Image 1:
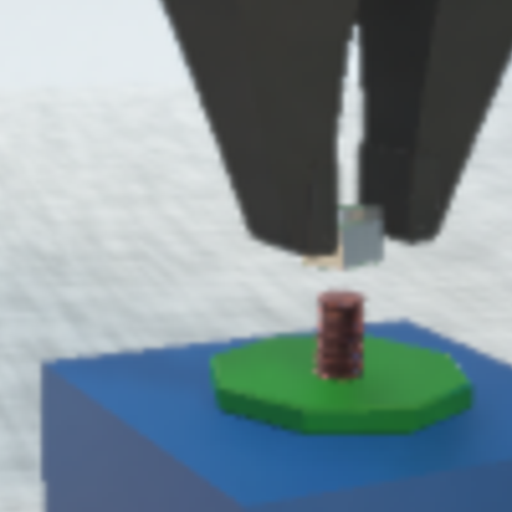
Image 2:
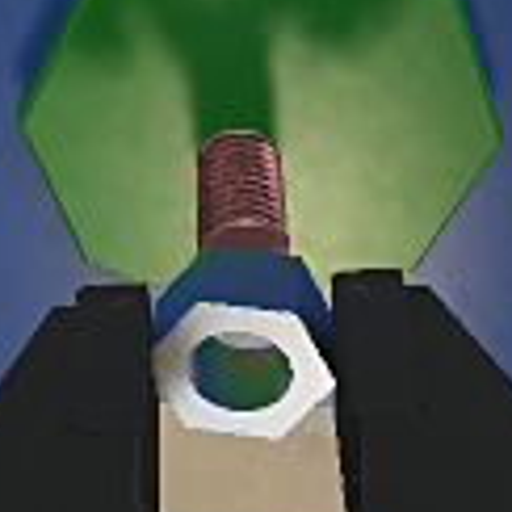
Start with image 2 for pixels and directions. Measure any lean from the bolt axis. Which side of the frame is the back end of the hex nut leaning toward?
Left
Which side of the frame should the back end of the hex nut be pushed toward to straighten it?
Right
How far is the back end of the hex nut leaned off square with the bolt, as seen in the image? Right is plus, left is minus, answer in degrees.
-7.1°
